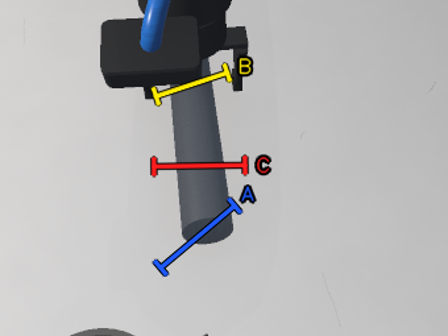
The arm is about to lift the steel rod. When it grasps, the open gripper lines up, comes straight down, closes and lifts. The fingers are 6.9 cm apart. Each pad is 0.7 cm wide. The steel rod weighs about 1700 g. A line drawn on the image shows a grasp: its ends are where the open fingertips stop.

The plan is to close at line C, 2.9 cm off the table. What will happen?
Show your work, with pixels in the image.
Open fingertips: (153, 166) and (245, 165)
Way in: clear.
The fingers overlap it by 0.8 cm from their tips.
They meet a corner or a slope.
That's too steep for friction to hold.
Answer: It slips out of the fingers as they lift.
